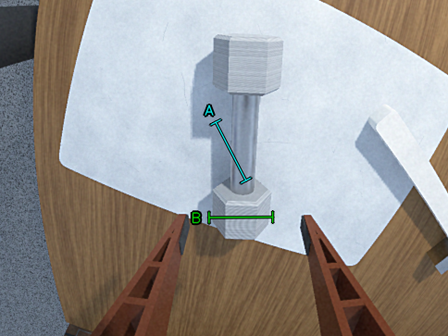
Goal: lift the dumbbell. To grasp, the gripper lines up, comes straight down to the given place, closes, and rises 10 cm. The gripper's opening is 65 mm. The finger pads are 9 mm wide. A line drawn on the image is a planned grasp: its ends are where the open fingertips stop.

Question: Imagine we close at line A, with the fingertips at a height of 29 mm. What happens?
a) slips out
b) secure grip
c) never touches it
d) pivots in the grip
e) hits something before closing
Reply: e
